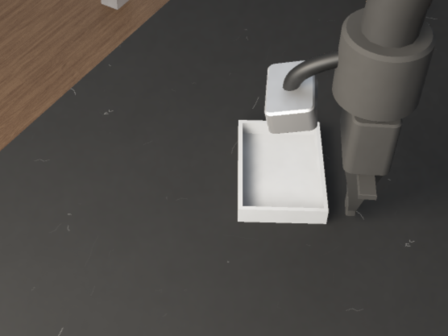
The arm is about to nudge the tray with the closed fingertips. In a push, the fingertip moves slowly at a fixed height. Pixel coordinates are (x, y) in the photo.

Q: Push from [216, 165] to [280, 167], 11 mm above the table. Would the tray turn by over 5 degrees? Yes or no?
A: No
